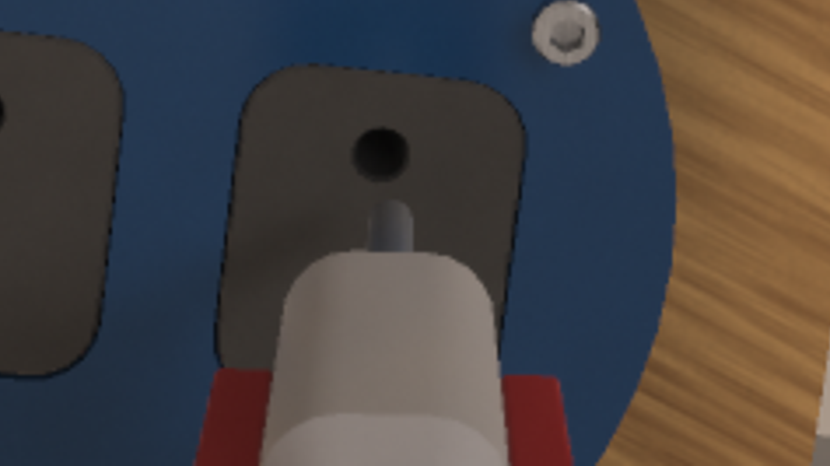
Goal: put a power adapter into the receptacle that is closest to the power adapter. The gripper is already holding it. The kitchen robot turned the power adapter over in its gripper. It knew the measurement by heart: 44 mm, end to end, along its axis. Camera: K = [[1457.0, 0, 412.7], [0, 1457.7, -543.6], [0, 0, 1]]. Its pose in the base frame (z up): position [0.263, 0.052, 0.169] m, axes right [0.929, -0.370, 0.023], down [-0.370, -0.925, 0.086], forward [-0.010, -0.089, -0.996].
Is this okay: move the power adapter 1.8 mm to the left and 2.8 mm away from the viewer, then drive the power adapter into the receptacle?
No. That move goes the wrong way. Tilt the power adapter's back end 7 degrees away from the viewer, pivoting on its tip. Turn it 5 degrees clockwise, as seen from its back end. Move the power adapter 1.8 mm to the left and 2.8 mm toward the viewer. Then guide it straight in.
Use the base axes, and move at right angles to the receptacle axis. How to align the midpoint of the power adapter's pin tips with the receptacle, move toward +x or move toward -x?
-x
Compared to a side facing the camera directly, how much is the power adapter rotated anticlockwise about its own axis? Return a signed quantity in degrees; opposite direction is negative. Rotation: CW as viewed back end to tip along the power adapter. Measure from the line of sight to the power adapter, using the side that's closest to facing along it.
0
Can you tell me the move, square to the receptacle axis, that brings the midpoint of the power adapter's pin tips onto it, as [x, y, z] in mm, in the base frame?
[-0.7, 3.3, 0.0]
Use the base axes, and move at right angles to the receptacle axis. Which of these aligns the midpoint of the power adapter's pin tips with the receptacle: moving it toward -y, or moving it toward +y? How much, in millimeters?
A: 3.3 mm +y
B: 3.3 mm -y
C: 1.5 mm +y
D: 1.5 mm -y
A
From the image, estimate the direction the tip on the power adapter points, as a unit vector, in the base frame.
[-0.02, -0.12, -0.99]
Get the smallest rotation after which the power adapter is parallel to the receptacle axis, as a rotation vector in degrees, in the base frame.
[7, -1, 0]
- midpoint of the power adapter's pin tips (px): [388, 319]
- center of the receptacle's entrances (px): [369, 243]
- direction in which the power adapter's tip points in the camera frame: [0.00, 0.03, 1.00]
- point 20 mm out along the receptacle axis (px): [368, 385]
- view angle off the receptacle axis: 33 degrees
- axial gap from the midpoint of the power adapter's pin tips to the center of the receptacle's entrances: 7.6 mm
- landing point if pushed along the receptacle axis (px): [387, 269]
